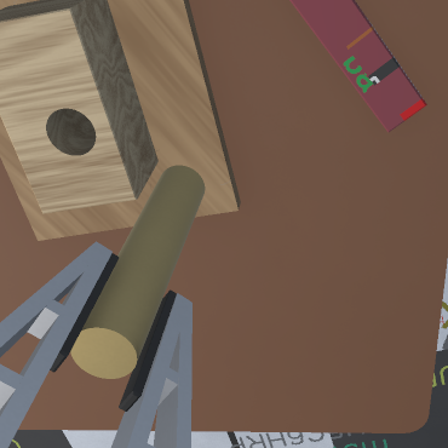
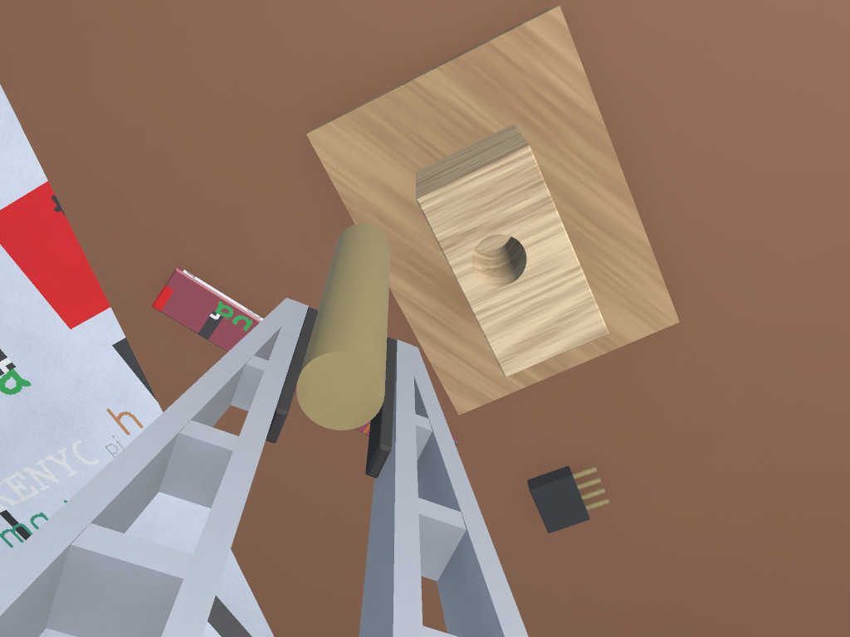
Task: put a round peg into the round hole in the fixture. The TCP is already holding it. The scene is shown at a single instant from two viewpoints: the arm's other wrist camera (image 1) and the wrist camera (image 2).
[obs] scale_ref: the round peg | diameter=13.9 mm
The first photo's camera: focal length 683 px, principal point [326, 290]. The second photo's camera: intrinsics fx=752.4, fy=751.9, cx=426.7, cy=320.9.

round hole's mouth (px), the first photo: [71, 132]
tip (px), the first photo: [182, 186]
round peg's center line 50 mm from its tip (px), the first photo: [139, 277]
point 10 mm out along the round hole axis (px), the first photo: [59, 144]
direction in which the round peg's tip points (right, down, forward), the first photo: [0.03, -0.57, 0.82]
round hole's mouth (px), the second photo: [499, 260]
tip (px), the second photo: [363, 249]
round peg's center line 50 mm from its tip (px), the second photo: [351, 322]
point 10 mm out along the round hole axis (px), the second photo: [503, 273]
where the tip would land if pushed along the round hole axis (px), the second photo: [364, 243]
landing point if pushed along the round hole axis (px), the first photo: [185, 178]
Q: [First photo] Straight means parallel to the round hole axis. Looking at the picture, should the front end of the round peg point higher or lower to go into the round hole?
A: lower
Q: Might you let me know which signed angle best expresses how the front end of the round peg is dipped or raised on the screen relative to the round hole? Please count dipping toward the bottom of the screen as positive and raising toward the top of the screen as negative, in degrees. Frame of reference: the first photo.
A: -2°
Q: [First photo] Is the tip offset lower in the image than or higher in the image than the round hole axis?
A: lower
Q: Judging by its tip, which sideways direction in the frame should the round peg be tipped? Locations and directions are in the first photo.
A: Left
